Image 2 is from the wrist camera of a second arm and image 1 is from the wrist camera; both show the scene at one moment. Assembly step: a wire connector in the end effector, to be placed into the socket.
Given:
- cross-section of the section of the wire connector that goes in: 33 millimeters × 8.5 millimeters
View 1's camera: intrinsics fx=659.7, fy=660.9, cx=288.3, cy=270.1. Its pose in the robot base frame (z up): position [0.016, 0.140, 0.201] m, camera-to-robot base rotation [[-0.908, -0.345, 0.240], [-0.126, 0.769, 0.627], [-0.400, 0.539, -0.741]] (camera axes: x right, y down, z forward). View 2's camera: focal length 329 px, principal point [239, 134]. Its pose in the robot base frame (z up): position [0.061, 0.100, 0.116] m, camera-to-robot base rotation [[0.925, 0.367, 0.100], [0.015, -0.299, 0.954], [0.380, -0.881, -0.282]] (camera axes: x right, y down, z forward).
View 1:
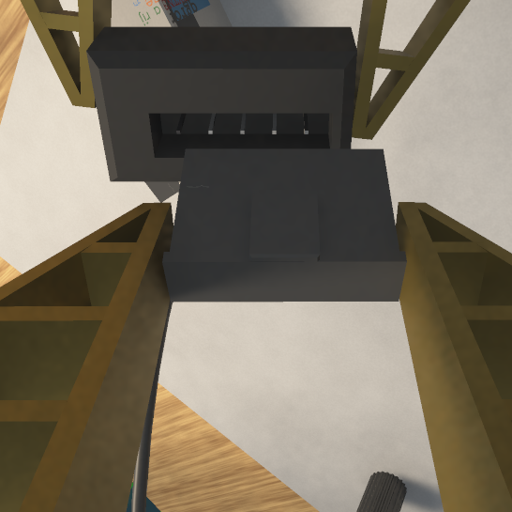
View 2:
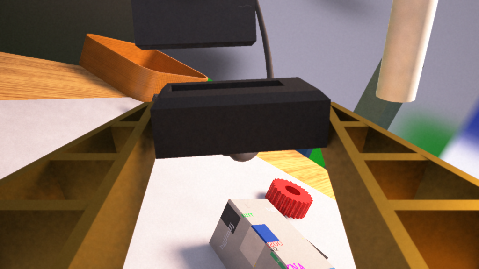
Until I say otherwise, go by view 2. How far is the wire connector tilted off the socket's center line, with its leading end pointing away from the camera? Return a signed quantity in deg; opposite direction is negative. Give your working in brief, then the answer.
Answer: If it were straight, the wire connector would be seen about 86° from end-on
It's seen about 97° from end-on
Its back end leans 97 - 86 = 11° away from the camera, so its leading end points towards the camera
=> -11

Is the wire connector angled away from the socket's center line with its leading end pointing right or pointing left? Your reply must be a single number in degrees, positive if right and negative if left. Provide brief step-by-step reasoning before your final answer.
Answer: Leading end at [197, 46]
10 mm back along its center line: [195, 9]
If it were straight, that would be at [194, 8]
The difference has a component of 0.2 px left
At about 3.61 px/mm, that's 0.2 / 3.61 = 0.1 mm
Its back end leans asin(0.1 / 10) = 1° that way, so its leading end points right
=> 1

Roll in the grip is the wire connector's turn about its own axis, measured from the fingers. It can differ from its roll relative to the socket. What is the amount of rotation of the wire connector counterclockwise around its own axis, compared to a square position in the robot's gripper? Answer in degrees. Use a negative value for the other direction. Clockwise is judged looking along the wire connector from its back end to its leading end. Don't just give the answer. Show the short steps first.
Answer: Across its leading end, its midline runs from [138, 48] to [254, 44]
Square in the fingers, that would run from [138, 48] to [254, 44]
So it's rolled about 0°
=> 0
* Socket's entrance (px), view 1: [242, 135]
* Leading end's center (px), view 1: [284, 167]
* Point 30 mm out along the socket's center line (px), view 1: [231, 224]
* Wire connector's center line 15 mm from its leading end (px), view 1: [284, 229]
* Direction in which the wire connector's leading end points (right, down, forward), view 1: [-0.01, -0.75, 0.66]
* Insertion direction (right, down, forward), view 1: [-0.01, -0.60, 0.80]
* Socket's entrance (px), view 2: [226, 85]
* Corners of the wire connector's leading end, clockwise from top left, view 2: [135, 46], [256, 41], [252, 46], [141, 50]
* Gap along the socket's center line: 11.7 mm
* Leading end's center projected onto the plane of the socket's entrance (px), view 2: [200, 86]
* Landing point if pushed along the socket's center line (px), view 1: [284, 137]

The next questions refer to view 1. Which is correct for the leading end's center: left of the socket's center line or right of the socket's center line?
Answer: Right

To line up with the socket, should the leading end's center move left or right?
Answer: Left
